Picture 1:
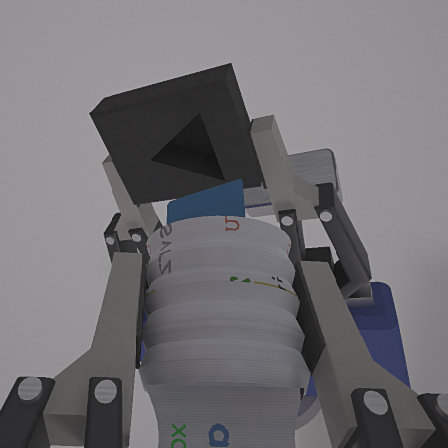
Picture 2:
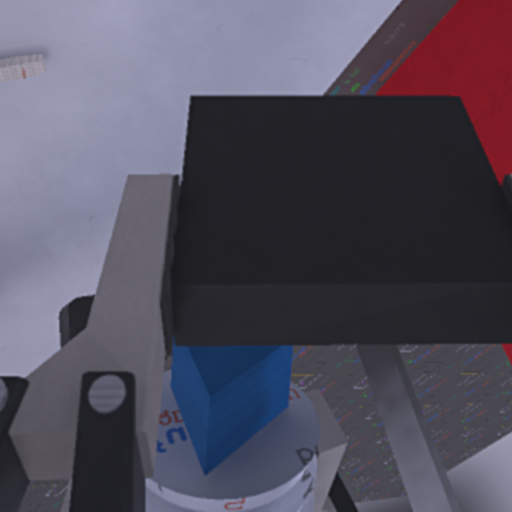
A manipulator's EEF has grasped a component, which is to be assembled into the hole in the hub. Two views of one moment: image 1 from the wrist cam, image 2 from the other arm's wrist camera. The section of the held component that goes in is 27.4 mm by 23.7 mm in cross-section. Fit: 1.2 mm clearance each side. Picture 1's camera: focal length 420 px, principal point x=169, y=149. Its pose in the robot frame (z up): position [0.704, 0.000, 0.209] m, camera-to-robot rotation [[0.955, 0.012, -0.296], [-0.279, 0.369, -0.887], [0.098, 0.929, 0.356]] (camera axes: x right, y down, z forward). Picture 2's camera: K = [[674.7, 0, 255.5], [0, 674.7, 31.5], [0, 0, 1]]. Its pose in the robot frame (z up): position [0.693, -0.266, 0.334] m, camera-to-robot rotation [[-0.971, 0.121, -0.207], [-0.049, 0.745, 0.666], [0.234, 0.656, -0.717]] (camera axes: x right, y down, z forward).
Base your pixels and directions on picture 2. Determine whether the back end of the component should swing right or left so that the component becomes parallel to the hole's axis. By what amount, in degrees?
2° right
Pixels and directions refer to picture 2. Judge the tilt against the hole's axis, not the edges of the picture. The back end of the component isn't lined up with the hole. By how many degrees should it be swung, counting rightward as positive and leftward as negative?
+2°
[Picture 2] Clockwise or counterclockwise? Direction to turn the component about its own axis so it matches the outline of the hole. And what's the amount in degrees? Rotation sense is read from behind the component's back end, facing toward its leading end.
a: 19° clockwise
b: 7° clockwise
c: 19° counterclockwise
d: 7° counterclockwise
c
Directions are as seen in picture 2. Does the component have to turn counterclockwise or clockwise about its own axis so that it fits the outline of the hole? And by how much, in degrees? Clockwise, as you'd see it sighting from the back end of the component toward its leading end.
19° counterclockwise
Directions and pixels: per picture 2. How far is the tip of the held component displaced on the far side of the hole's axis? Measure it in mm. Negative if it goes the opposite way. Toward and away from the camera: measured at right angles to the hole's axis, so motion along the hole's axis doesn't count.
-4.1
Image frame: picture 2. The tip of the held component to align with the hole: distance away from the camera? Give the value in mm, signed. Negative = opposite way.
4.1
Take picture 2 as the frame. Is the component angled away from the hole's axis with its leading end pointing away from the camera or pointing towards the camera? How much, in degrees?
24° away
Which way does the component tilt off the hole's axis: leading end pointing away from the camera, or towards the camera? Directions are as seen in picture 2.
Away
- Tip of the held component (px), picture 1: x=215, y=200
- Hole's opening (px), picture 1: x=191, y=152
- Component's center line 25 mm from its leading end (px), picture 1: x=218, y=276
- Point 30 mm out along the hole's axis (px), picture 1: x=172, y=200
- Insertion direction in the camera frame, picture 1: [0.25, -0.52, 0.81]
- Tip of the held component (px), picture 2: x=225, y=351
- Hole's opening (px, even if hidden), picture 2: x=296, y=246
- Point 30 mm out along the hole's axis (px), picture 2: x=289, y=339
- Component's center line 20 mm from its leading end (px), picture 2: x=220, y=436
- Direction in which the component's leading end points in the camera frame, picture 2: [0.06, -0.99, -0.13]
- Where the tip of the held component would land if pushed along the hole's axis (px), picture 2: x=224, y=260
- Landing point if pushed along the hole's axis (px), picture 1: x=227, y=153
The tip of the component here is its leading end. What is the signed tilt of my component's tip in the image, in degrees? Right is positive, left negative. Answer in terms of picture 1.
-16°
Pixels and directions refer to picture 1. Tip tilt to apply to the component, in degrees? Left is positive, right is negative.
-16°
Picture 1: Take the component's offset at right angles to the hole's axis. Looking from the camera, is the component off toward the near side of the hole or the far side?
Near side
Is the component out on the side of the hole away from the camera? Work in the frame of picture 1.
No
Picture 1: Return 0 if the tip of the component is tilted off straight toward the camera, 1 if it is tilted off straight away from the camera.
0
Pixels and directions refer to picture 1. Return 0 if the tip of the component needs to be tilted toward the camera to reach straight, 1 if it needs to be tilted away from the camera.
1
